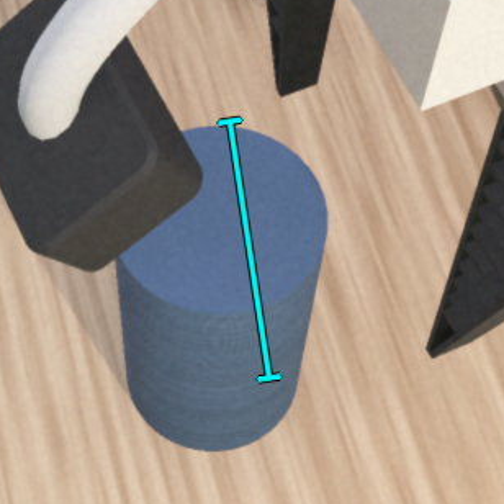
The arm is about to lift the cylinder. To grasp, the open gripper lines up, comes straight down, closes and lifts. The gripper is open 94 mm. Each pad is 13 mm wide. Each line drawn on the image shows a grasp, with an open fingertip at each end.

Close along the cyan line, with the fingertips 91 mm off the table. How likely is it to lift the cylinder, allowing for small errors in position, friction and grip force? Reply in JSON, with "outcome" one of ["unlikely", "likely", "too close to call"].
{"outcome": "likely"}
